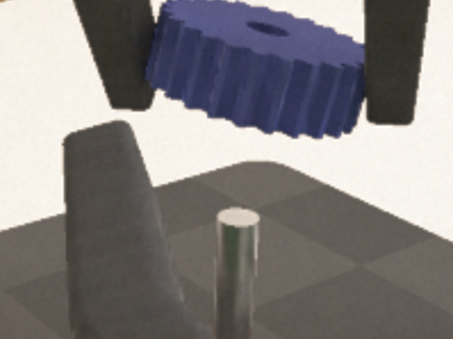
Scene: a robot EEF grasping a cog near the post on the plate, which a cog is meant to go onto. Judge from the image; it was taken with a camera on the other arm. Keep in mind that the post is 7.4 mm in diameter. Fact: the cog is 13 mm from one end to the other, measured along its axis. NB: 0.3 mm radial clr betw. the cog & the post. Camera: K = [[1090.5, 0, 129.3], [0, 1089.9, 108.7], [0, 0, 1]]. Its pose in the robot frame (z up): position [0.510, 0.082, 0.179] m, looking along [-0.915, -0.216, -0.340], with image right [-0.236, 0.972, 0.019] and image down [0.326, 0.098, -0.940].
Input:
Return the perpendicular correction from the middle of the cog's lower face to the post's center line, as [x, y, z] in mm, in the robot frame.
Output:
[4.8, -0.2, 0.0]
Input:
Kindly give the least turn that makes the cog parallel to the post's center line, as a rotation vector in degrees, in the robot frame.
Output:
[11, 4, 0]
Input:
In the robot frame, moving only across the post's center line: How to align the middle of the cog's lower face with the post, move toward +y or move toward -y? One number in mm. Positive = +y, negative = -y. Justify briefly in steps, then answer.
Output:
Move to the right ≈ -0.7 mm, along [-0.12, 0.99, 0.00]
Move away from the viewer ≈ -4.7 mm, along [-0.99, -0.12, 0.00]
y: -0.7 × 0.99 + -4.7 × -0.12 = -0.1 mm
Final answer: -0.1
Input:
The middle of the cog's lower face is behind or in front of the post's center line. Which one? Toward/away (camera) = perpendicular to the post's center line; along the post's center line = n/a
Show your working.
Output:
Lower end at [249, 96], post at [238, 217]
Gap along the axis ≈ 21.3 mm
Pushed straight on, it lands at [243, 206]
Its miss has a component of 11.1 px away from the viewer
Scale that way ≈ 2.34 px/mm
Offset = 11.1 / 2.34 = 4.7 mm
Final answer: behind
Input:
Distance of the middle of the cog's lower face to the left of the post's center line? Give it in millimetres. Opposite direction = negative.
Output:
-0.7
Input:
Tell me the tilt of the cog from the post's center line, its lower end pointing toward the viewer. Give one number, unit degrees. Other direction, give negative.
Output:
3
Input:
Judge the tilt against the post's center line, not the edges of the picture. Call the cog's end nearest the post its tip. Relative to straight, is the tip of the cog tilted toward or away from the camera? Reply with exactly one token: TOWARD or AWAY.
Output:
TOWARD
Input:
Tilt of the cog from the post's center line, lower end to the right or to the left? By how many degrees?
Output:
left, 11°
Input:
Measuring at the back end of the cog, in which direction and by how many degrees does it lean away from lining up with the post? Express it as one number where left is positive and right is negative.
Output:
-11°
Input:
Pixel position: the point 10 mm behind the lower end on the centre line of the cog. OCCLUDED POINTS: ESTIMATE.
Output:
[264, 43]
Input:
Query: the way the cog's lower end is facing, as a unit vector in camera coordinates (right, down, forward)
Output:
[-0.22, 0.93, 0.31]
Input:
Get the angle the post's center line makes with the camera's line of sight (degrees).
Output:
65°
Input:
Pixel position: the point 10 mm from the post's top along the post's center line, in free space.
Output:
[241, 165]
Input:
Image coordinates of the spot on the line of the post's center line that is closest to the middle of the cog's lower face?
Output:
[245, 105]
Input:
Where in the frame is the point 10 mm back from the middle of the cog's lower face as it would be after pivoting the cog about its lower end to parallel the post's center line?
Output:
[253, 42]
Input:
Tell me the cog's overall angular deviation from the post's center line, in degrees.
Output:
12°
